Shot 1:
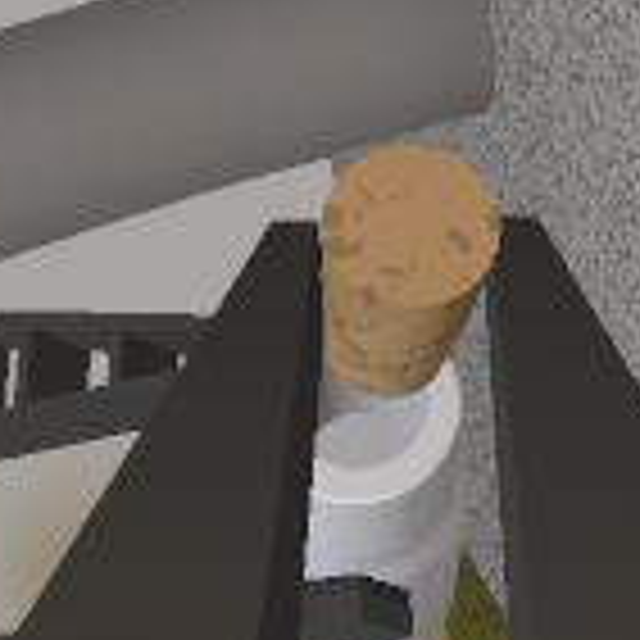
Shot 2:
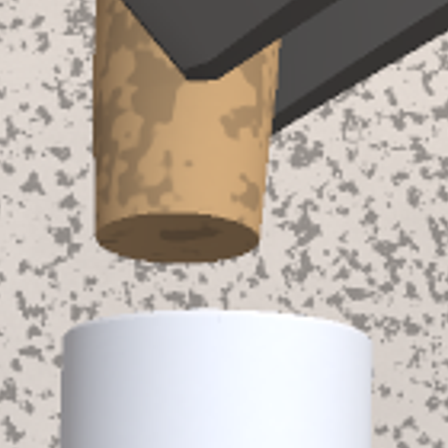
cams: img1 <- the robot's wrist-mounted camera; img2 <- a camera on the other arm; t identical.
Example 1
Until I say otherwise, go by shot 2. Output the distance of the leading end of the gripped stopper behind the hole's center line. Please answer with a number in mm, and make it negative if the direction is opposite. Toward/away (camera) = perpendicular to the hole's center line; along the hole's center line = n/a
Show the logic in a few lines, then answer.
Shot 2: tip at [177, 239], hole at [217, 336]
Shot 1: tip at [386, 340], hole at [356, 400]
Let g be the gap along the axis, d the offset away from shot 2's camera, and s the offset to the right in shot 2
s ≈ -3.0 mm
In shot 2 it looks 6.9 mm out along the axis: 0.99 g - 0.16 d = 6.9
In shot 1 it looks 3.3 mm across the axis (right is positive): 1.0 d + 0.08 s = 3.3
Solving: g = 7.5 mm, d = 3.5 mm
So: 3.5
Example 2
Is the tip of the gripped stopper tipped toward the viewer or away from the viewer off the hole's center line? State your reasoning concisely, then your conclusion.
Tip at [177, 239]
10 mm back along its center line: [183, 111]
If it were straight, that would be at [183, 106]
The difference has a component of 3.8 px away from the viewer
At about 4.27 px/mm, that's 3.8 / 4.27 = 0.9 mm
Its rear end leans asin(0.9 / 10) = 5° that way, so its tip points toward the viewer
So: toward
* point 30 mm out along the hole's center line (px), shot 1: [347, 284]
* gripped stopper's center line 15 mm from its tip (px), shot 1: [400, 277]
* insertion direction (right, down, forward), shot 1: [0.07, 0.34, 0.94]
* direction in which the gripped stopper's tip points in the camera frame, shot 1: [-0.02, 0.35, 0.94]
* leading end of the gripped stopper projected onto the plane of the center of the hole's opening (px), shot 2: [174, 344]
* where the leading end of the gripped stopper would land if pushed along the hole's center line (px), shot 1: [386, 367]
